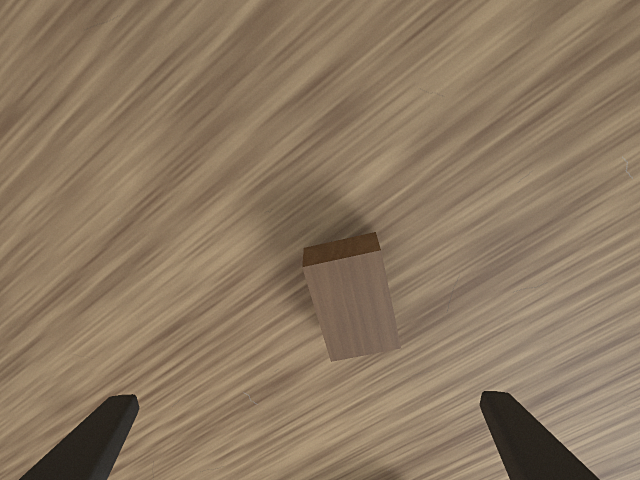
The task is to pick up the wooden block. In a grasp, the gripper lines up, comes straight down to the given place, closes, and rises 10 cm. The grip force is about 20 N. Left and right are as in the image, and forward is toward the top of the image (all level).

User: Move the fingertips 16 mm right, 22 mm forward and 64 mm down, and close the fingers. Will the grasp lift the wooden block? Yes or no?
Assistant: No

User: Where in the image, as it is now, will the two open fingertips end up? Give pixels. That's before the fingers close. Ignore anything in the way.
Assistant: [246, 211] and [474, 208]

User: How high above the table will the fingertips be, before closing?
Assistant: 5 mm

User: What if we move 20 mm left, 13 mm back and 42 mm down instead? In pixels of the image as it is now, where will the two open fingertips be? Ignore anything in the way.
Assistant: [133, 332] and [369, 330]

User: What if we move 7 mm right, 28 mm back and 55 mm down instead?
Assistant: [228, 343] and [437, 340]

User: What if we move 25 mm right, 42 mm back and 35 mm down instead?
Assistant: [271, 412] and [497, 410]

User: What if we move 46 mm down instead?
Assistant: [193, 292] and [431, 289]

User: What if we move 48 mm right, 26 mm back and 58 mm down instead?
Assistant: [336, 333] and [542, 331]

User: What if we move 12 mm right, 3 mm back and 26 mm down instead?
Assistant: [217, 340] and [490, 337]
